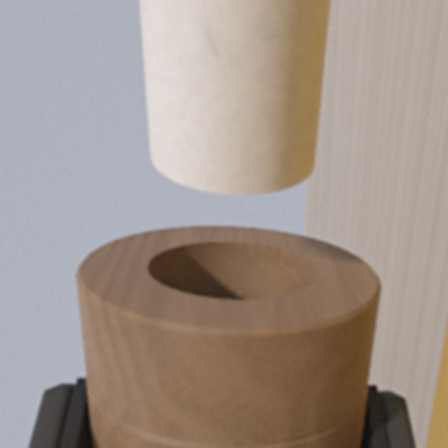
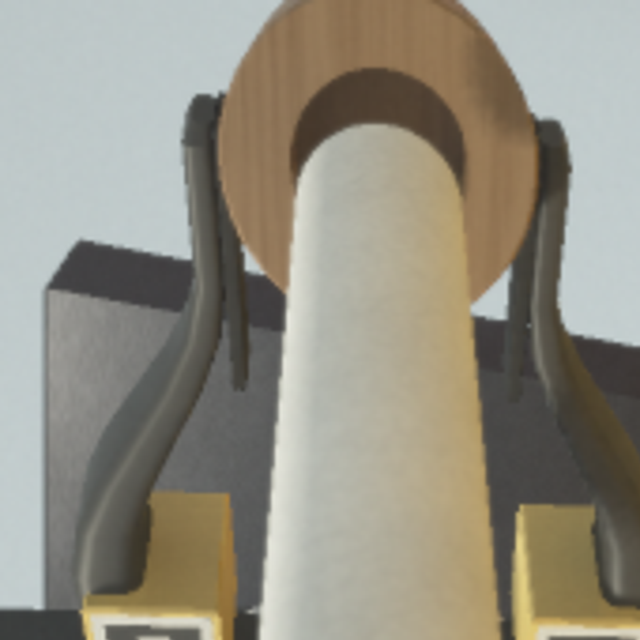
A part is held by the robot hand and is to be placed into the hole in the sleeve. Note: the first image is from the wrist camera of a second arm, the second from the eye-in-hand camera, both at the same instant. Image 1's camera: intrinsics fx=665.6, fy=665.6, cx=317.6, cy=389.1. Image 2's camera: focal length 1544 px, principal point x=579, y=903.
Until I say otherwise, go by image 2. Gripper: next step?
Swing the part's back end 13 degrees up in the image, pivoting on its tip. Shift the part 0.2 cm up in the image. Then push it straight in.
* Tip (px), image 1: x=233, y=157
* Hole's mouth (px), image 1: x=233, y=267
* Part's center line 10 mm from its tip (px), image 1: x=235, y=39
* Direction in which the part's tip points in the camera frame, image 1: [-0.10, 0.74, 0.67]
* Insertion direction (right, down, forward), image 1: [-0.08, 0.87, 0.49]
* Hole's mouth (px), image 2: x=380, y=168
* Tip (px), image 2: x=379, y=210
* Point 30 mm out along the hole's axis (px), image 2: x=382, y=231
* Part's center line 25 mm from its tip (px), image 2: x=380, y=341
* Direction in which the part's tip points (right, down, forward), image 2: [-0.09, -0.73, 0.68]
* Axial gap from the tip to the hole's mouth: 1.1 cm
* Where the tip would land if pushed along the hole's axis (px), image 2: x=379, y=187
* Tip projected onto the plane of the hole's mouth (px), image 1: x=231, y=273
